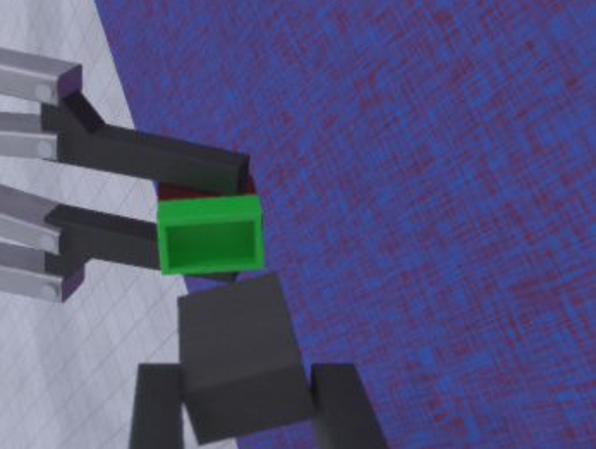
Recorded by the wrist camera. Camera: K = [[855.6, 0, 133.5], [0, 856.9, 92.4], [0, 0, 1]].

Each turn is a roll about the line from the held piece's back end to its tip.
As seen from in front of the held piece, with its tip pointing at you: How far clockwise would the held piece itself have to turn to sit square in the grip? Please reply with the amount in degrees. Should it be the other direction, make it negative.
-16

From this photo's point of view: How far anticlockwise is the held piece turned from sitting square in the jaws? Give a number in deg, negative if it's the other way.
16

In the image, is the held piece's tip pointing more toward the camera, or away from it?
Away

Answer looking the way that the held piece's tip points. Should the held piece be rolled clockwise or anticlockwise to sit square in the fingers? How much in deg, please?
Clockwise, 16 degrees
